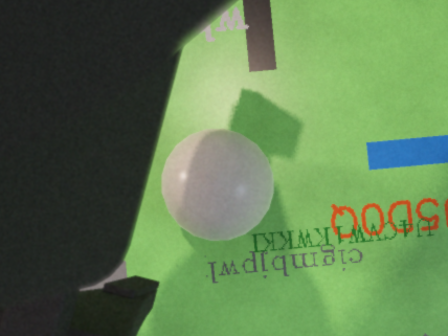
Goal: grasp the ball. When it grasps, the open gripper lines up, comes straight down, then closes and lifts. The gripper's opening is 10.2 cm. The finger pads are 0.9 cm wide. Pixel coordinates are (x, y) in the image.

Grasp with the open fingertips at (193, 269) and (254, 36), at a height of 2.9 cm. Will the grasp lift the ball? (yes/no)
yes
